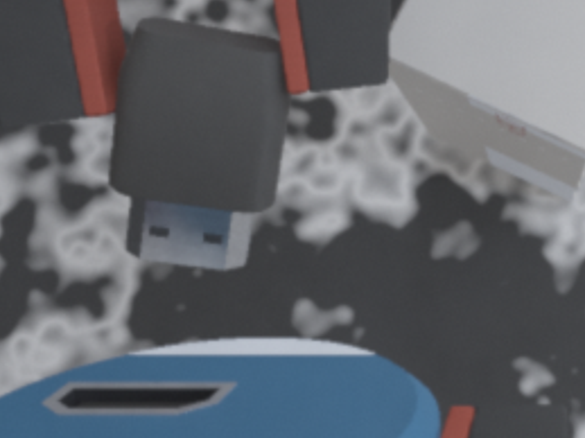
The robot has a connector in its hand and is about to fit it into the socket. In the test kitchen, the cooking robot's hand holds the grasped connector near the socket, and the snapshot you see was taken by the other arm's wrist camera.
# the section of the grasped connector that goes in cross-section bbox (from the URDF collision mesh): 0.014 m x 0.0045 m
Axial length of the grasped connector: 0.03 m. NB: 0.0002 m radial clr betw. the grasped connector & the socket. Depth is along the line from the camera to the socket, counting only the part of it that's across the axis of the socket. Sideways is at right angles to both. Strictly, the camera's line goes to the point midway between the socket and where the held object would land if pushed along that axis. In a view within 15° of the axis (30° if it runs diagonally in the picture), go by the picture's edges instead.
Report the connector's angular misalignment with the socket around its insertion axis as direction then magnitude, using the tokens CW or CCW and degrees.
CCW 14.0
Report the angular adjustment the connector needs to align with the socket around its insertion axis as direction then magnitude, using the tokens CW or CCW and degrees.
CW 14.0
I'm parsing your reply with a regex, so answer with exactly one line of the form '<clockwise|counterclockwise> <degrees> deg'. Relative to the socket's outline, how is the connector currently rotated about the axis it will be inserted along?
counterclockwise 14.0 deg
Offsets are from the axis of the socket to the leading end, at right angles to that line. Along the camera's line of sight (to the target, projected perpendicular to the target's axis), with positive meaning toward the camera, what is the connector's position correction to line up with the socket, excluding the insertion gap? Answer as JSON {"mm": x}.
{"mm": 37.4}
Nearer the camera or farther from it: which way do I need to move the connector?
Nearer the camera.
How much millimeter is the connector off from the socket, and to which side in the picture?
6.3 mm to the right
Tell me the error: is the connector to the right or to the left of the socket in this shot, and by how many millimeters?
To the right, 6.3 millimeters
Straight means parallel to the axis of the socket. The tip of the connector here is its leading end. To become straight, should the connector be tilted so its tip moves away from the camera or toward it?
It should be tilted so its tip moves toward the camera.
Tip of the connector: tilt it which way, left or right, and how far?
10.1° to the right
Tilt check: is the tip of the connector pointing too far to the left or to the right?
left
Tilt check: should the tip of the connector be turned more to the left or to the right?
right
